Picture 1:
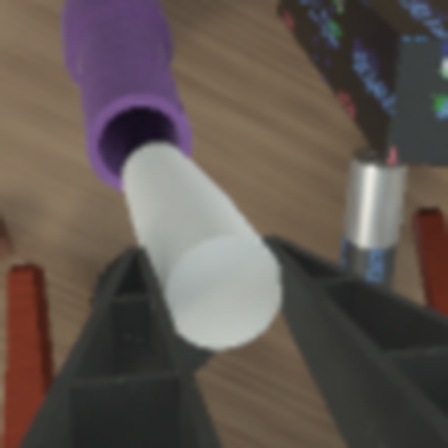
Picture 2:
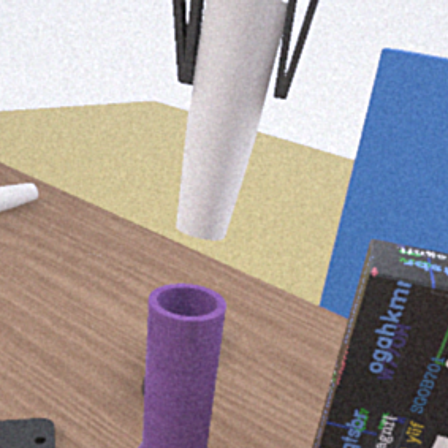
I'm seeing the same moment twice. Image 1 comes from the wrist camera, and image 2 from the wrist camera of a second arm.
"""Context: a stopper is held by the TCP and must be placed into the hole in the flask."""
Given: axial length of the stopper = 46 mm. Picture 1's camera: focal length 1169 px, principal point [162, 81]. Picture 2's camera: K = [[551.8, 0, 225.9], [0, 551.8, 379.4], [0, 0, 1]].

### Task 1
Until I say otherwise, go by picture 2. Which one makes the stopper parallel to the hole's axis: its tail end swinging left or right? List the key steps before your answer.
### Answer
Tip at [200, 230]
30 mm back along its center line: [230, 86]
If it were straight, that would be at [214, 84]
The difference has a component of 16.1 px right
At about 5.04 px/mm, that's 16.1 / 5.04 = 3.2 mm
Its tail end leans asin(3.2 / 30) = 6° that way, so its tip points left
So: left

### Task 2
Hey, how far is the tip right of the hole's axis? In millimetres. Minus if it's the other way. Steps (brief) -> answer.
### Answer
Tip at [200, 230], hole at [187, 301]
Gap along the axis ≈ 17.6 mm
Pushed straight in, it lands at [194, 299]
Its miss has a component of 6.4 px right
Scale that way ≈ 4.08 px/mm
Offset = 6.4 / 4.08 = 1.6 mm
So: 1.6

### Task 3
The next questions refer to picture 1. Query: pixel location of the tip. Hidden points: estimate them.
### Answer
[156, 176]

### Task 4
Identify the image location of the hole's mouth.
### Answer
[139, 144]

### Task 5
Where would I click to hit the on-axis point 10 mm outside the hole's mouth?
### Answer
[144, 166]

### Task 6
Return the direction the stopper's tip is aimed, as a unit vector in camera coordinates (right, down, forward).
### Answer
[-0.20, -0.25, 0.95]

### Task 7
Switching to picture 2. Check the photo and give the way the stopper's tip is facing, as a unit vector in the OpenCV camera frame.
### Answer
[-0.22, 0.83, 0.52]

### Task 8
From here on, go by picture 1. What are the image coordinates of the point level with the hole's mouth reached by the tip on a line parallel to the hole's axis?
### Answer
[147, 136]
